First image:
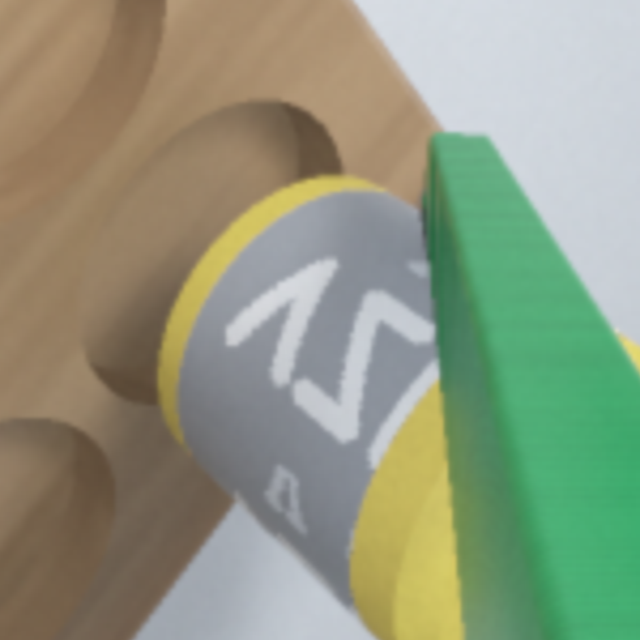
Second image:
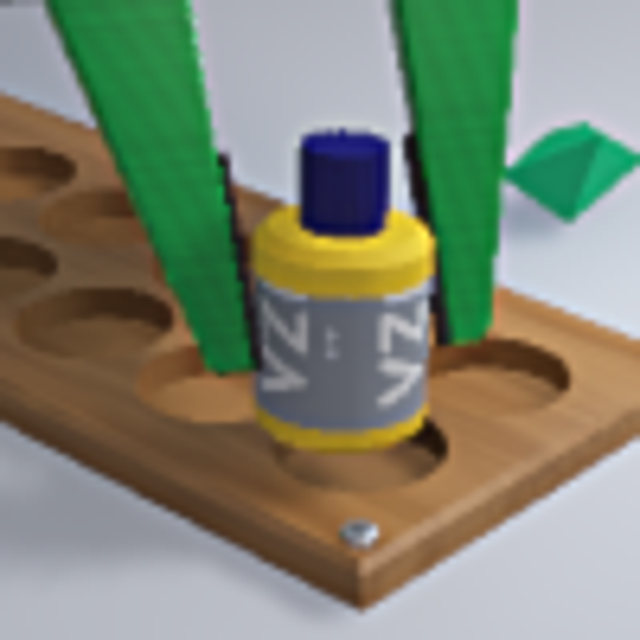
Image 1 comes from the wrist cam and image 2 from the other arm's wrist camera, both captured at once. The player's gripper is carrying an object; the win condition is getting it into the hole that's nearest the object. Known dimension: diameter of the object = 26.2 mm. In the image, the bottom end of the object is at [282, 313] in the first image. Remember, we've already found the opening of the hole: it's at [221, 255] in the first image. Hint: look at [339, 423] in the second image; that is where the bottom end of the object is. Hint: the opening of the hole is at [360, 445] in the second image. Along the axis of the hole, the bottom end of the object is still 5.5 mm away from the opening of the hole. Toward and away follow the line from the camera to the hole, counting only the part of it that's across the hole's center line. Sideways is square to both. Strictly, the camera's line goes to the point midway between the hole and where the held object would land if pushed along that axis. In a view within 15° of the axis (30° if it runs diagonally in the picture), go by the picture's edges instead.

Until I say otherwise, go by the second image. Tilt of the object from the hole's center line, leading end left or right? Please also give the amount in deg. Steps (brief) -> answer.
Leading end at [339, 423]
30 mm back along its center line: [343, 235]
If it were straight, that would be at [335, 242]
The difference has a component of 7.8 px right
At about 6.86 px/mm, that's 7.8 / 6.86 = 1.1 mm
Its back end leans asin(1.1 / 30) = 2° that way, so its leading end points left
Answer: left, 2 deg
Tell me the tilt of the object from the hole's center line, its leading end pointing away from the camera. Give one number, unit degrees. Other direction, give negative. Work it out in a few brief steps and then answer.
If it were straight, the object would be seen about 60° from end-on
It's seen about 65° from end-on
Its back end leans 65 - 60 = 5° away from the camera, so its leading end points towards the camera
Answer: -5
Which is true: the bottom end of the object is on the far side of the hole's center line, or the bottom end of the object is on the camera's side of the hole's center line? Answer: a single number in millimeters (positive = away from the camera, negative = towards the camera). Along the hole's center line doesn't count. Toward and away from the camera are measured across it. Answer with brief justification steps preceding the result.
The second image: leading end at [339, 423], hole at [360, 445]
The first image: leading end at [282, 313], hole at [221, 255]
Let g be the gap along the axis, d the offset away from the second image's camera, and s the offset to the right in the second image
s ≈ -3.3 mm
In the second image it looks 3.5 mm out along the axis: 0.86 g + 0.5 d = 3.5
In the first image it looks 6.8 mm out along the axis: 0.76 g - 0.51 d - 0.41 s = 6.8
Solving: g = 5.5 mm, d = -2.5 mm
Answer: -2.5
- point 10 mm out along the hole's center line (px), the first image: [300, 312]
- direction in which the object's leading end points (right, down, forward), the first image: [-0.62, -0.31, 0.72]
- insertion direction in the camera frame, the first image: [-0.68, -0.34, 0.65]
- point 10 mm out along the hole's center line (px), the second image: [359, 389]
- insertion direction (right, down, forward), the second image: [-0.02, 0.79, 0.61]
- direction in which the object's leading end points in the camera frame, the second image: [-0.05, 0.84, 0.54]
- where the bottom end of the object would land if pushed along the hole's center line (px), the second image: [339, 454]
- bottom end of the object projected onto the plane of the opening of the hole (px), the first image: [240, 282]
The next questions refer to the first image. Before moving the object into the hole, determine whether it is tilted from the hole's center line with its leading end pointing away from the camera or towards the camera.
away
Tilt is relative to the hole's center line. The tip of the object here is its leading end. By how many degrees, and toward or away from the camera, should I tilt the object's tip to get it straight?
5 degrees, toward the camera.
